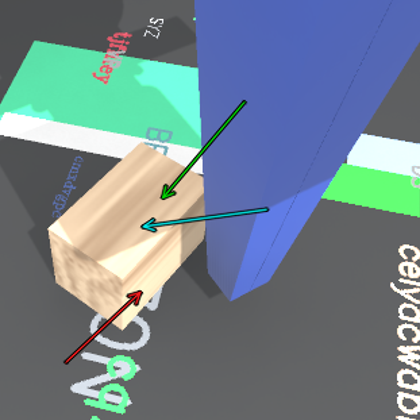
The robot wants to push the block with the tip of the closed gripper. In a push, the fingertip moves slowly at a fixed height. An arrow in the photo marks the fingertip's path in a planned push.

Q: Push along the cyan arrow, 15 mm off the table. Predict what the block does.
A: It slides, and turns counterclockwise by about 30° (seen from above).
